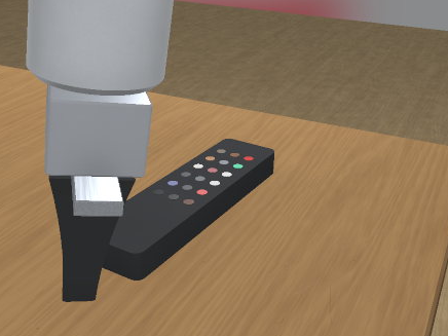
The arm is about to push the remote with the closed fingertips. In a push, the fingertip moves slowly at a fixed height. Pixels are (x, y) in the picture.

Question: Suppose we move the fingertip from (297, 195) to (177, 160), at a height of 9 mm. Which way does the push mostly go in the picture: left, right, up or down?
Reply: left

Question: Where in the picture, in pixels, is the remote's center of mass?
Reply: (190, 197)

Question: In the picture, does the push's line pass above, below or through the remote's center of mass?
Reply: Above it

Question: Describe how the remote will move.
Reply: It slides, and turns counterclockwise by about 40° (seen from above).
